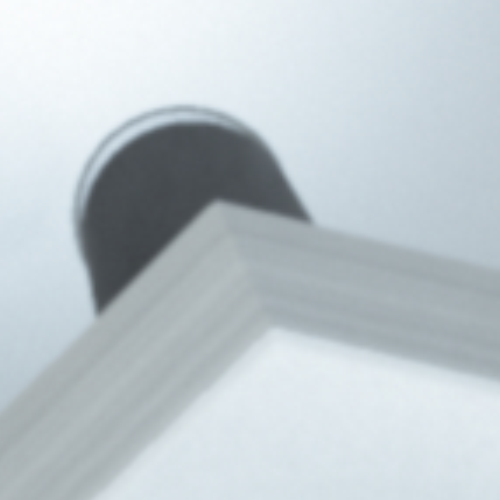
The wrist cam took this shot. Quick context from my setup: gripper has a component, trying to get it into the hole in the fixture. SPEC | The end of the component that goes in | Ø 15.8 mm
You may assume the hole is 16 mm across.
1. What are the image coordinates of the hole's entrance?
(182, 215)
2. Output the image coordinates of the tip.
(187, 222)
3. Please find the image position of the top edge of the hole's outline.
(184, 113)
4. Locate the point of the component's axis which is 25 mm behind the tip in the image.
(220, 310)
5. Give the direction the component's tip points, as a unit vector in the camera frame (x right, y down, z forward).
[-0.01, -0.30, 0.95]
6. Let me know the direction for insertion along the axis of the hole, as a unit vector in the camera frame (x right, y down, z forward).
[0.00, -0.23, 0.97]
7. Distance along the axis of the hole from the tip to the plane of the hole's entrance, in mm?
Hard to tell from nearly end-on: probably 0 to 15 mm. A side view would settle it.
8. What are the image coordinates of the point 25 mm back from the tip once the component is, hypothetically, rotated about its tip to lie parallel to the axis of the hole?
(218, 282)
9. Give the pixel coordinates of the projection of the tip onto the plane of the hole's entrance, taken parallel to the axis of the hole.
(175, 199)
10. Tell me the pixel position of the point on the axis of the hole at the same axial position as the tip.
(194, 239)
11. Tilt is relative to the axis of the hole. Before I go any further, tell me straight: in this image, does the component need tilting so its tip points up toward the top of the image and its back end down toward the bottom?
No
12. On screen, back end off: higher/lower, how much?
Lower, 4.2°
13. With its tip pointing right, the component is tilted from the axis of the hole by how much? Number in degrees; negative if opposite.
-0.4
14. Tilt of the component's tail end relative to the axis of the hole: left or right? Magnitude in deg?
0.4° right
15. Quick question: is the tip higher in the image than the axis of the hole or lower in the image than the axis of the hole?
higher
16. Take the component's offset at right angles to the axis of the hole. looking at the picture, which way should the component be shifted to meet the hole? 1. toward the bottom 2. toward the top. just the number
1
